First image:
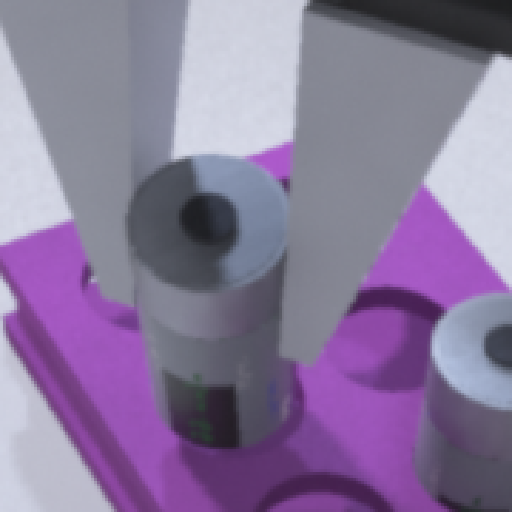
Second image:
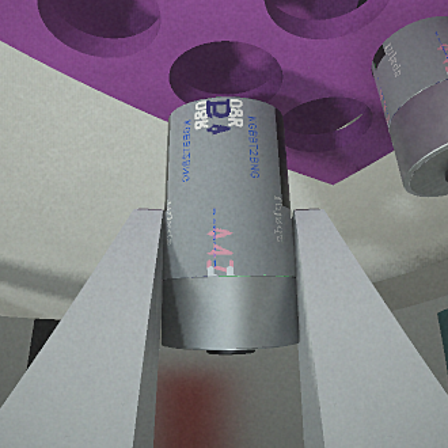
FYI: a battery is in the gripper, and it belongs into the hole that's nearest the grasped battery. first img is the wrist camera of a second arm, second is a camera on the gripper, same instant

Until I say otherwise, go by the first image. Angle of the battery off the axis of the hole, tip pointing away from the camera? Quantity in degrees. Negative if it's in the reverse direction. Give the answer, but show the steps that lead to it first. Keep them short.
Tip at [224, 386]
50 mm back along its center line: [208, 220]
If it were straight, that would be at [228, 178]
The difference has a component of 38.9 px toward the camera
At about 4.58 px/mm, that's 38.9 / 4.58 = 8.5 mm
Its rear end leans asin(8.5 / 50) = 10° that way, so its tip points away from the camera
Answer: 10
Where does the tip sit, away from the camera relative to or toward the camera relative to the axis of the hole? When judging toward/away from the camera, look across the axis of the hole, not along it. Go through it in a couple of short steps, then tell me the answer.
The first image: tip at [224, 386], hole at [234, 400]
The second image: tip at [225, 121], hole at [225, 80]
Let g be the gap along the axis, d the offset away from the first image's camera, and s the offset to the right in the first image
s ≈ -1.8 mm
In the first image it looks 2.5 mm out along the axis: 0.64 g + 0.77 d = 2.5
In the second image it looks 9.4 mm out along the axis: 0.77 g - 0.59 d - 0.24 s = 9.4
Solving: g = 8.6 mm, d = -3.9 mm
Answer: Toward
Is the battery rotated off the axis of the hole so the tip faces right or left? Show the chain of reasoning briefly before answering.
Tip at [224, 386]
50 mm back along its center line: [208, 220]
If it were straight, that would be at [228, 178]
The difference has a component of 18.8 px left
At about 6.46 px/mm, that's 18.8 / 6.46 = 2.9 mm
Its rear end leans asin(2.9 / 50) = 3° that way, so its tip points right
Answer: Right
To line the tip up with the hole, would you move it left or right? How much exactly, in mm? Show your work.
Tip at [224, 386], hole at [234, 400]
Gap along the axis ≈ 8.6 mm
Pushed straight in, it lands at [223, 417]
Its miss has a component of 9.7 px left
Scale that way ≈ 5.49 px/mm
Offset = 9.7 / 5.49 = 1.8 mm
Answer: 1.8 mm right
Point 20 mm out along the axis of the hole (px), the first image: [236, 326]
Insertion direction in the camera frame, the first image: [-0.05, 0.56, 0.82]
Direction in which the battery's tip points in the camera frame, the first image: [0.01, 0.42, 0.91]
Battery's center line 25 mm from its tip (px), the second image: [228, 229]
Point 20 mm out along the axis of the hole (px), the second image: [226, 154]
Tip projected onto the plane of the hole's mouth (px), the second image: [225, 92]
